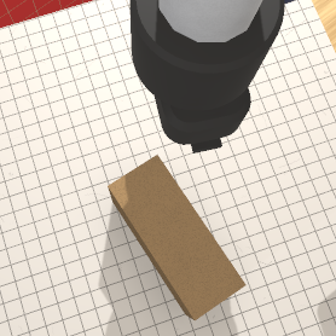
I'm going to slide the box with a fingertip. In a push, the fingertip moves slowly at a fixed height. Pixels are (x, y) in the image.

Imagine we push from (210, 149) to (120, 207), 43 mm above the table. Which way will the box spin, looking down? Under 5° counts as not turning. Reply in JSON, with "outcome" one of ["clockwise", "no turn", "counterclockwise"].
{"outcome": "counterclockwise"}

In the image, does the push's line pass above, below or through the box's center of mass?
Above it

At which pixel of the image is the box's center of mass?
(172, 239)
